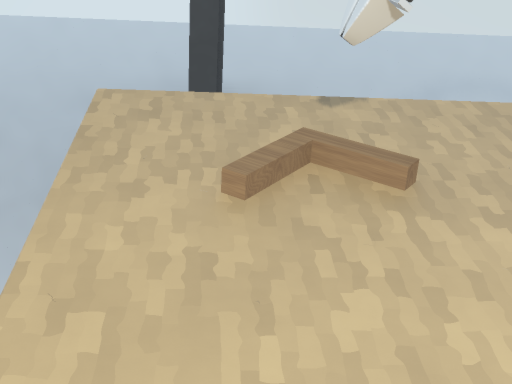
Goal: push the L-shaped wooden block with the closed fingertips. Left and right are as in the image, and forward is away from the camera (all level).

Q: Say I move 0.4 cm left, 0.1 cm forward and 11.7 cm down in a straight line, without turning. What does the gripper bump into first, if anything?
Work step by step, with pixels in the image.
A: Path of the gripper's tip: [346, 40] to [328, 165]
Height above the table: 11.8 cm to 0.1 cm
After 9.3 cm, a finger hits the L-shaped wooden block at [335, 144].
Answer: The L-shaped wooden block
